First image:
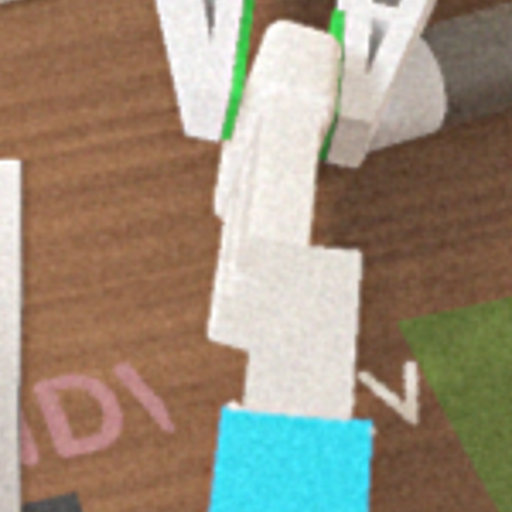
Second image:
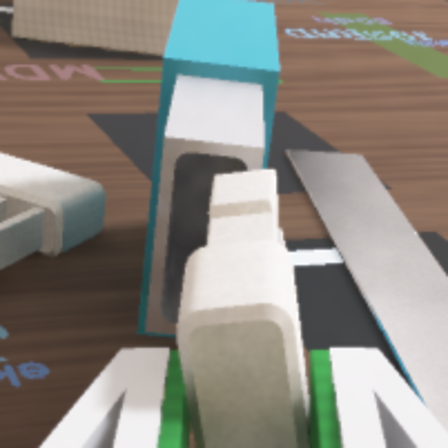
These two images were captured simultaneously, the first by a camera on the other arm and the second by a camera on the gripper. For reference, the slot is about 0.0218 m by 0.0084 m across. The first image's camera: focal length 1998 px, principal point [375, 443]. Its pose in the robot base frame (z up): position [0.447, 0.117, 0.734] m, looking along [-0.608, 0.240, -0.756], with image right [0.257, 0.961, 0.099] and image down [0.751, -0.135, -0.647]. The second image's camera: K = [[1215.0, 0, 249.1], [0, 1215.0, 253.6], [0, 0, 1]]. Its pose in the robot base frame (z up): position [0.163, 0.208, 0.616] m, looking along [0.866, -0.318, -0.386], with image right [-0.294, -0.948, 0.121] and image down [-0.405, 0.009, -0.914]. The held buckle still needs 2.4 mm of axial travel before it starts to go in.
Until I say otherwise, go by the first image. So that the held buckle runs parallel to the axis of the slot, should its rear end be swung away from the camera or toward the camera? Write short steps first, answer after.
Tip at [256, 295]
30 mm back along its center line: [276, 138]
If it were straight, that would be at [274, 130]
The difference has a component of 7.3 px away from the camera
At about 5.91 px/mm, that's 7.3 / 5.91 = 1.2 mm
Its rear end leans asin(1.2 / 30) = 2° that way, so its tip points toward the camera
So: Toward
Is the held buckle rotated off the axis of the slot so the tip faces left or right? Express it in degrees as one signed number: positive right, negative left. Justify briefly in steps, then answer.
Tip at [256, 295]
30 mm back along its center line: [276, 138]
If it were straight, that would be at [274, 130]
The difference has a component of 1.9 px right
At about 7.73 px/mm, that's 1.9 / 7.73 = 0.2 mm
Its rear end leans asin(0.2 / 30) = 0° that way
So: 0
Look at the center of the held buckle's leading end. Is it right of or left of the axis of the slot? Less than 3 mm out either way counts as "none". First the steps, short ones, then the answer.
Tip at [256, 295], slot at [303, 322]
Gap along the axis ≈ 2.4 mm
Pushed straight in, it lands at [255, 309]
Its miss has a component of 49.5 px left
Scale that way ≈ 8.41 px/mm
Offset = 49.5 / 8.41 = 5.9 mm
So: Left
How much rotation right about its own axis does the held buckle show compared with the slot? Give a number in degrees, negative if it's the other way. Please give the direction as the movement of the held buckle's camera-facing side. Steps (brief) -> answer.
Across its tip, its midline runs from [229, 286] to [284, 303]
Matched to the slot, that would run from [227, 292] to [285, 298]
So it's rolled about 14° right
So: +14
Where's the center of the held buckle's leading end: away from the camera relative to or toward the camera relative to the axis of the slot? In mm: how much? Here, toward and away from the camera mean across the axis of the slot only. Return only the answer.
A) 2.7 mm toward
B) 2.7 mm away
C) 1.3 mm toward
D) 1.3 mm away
C
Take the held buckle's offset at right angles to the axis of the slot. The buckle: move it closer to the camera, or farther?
Farther
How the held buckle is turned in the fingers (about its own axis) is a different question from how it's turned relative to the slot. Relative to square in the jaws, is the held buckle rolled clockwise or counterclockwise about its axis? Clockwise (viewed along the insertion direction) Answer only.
Counterclockwise
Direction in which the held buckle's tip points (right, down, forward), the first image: [-0.04, 0.73, -0.68]
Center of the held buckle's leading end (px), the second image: [254, 245]
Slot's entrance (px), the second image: [202, 242]
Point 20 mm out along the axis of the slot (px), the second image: [196, 317]
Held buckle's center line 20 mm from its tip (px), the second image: [252, 329]
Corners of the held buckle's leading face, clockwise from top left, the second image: [213, 175], [274, 168], [292, 312], [234, 318]
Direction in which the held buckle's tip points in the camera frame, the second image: [0.01, -0.43, 0.90]
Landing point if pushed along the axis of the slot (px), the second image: [254, 237]
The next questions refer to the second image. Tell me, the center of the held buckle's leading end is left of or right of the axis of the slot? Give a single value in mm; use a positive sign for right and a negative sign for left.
+6.0
